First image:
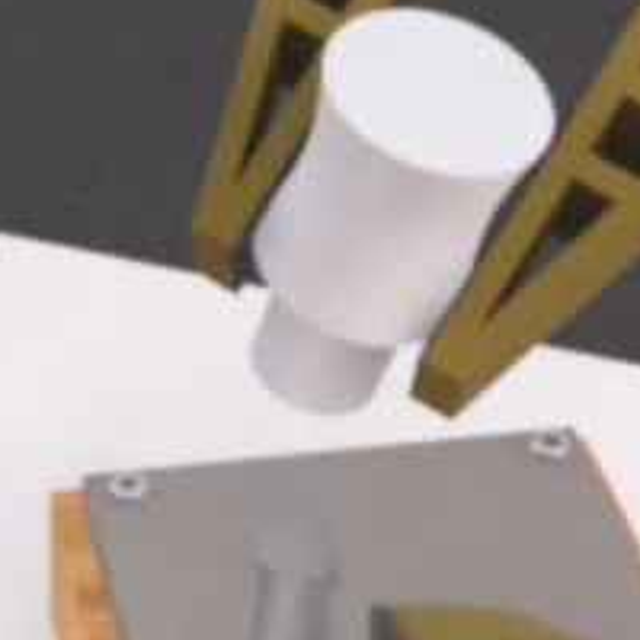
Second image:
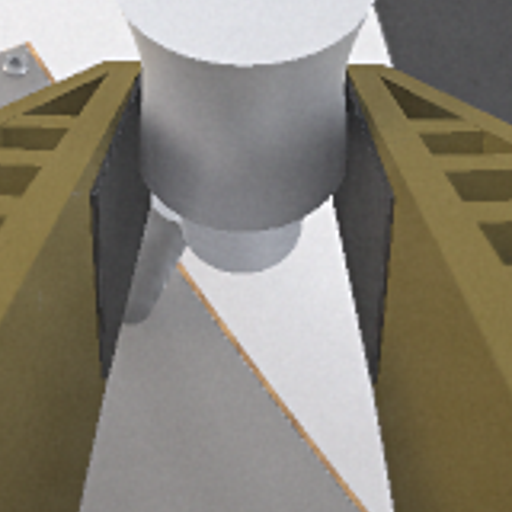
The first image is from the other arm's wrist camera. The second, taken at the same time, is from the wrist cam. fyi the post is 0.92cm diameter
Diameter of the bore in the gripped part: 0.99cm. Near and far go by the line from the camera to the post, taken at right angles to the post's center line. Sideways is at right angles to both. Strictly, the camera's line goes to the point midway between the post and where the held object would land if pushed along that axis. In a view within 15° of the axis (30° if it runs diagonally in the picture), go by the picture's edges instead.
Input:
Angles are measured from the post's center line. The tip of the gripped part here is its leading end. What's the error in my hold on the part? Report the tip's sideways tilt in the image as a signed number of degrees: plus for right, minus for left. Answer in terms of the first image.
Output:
-14°
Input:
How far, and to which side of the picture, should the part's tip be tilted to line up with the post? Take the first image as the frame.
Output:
14° to the right
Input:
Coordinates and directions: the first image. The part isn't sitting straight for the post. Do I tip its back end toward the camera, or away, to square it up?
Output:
Away
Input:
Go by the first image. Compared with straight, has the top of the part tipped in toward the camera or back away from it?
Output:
It has tipped 9 degrees in toward the camera.
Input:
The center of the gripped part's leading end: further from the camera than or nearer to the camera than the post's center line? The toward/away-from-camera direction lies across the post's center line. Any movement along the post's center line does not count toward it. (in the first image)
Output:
Further
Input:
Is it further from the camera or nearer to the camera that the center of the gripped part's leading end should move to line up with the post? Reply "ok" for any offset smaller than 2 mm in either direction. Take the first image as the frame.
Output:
Nearer
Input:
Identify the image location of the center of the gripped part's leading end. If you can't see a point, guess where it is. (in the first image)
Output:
(313, 366)
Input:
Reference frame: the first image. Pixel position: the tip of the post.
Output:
(299, 550)
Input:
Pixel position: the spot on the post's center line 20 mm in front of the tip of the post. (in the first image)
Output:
(311, 410)
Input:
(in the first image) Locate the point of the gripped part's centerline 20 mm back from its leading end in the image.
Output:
(369, 243)
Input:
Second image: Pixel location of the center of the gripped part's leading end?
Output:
(241, 222)
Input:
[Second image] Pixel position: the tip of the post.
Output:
(179, 194)
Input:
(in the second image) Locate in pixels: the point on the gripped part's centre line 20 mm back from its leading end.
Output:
(243, 122)
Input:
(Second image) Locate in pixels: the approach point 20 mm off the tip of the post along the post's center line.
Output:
(214, 118)
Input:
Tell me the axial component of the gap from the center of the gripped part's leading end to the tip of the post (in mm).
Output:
15.9
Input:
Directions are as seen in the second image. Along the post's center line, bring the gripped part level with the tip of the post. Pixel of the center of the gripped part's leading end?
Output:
(209, 274)
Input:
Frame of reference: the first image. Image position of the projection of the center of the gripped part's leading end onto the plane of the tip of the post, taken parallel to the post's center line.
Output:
(304, 475)
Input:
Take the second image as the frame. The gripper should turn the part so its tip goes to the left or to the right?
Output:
So the tip goes to the left.
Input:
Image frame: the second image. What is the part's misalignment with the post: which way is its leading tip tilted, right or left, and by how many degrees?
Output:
Right, 16 degrees
